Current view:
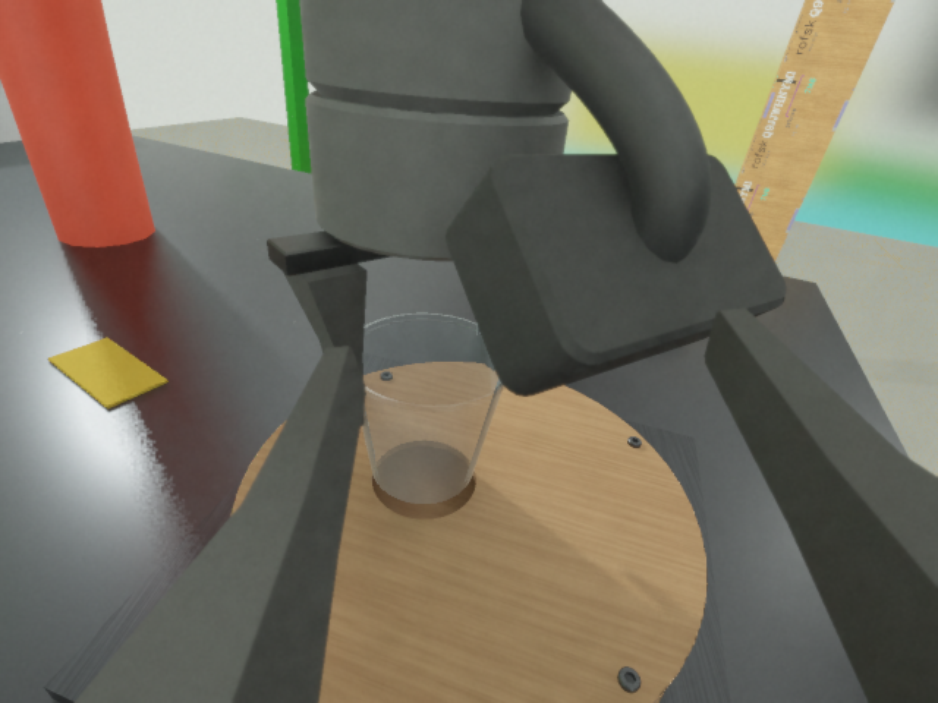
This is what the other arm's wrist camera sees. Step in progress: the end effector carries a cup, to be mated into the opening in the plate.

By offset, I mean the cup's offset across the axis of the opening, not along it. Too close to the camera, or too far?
Too close.

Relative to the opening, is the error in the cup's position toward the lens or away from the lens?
Toward the lens

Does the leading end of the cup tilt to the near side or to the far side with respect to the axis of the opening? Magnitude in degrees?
0°

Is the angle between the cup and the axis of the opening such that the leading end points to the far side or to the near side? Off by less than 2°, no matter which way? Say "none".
none

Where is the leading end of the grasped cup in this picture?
(423, 463)

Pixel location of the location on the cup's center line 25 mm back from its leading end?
(426, 415)

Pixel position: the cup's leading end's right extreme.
(473, 465)

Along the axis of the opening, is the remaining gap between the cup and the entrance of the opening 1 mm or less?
No

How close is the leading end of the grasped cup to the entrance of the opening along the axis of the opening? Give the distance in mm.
9.9 mm

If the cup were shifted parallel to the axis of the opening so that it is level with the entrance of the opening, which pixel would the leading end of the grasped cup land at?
(422, 480)

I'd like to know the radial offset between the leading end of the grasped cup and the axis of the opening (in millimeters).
2.4
